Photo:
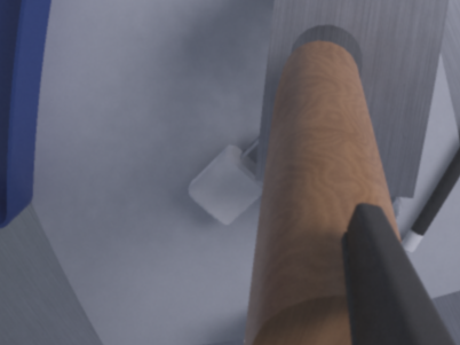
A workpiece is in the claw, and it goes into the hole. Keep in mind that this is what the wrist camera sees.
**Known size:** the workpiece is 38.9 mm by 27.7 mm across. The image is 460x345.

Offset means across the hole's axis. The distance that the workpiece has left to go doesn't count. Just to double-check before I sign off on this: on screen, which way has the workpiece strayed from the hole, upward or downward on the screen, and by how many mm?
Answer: Downward, 3.4 mm
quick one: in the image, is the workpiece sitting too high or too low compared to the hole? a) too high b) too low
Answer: b
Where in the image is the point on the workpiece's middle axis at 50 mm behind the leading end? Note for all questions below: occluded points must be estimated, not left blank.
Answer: (318, 156)
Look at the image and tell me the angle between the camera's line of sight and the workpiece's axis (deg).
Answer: 22°
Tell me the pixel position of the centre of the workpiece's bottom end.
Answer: (315, 90)
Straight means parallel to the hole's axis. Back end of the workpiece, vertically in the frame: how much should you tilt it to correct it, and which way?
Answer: 7°, up
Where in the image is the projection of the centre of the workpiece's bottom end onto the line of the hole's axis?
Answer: (324, 81)
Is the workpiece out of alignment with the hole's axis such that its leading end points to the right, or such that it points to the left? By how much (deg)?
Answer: left, 1°
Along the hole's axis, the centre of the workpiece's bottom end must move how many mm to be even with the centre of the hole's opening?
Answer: Unclear from nearly end-on: roughly 0 to 14 mm. A side view would help.
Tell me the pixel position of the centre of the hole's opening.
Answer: (324, 75)
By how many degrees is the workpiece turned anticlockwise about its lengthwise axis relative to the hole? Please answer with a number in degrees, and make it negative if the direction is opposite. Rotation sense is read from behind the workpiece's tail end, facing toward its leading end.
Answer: -9
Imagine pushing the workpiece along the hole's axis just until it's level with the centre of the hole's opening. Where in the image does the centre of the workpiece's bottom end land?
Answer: (316, 83)
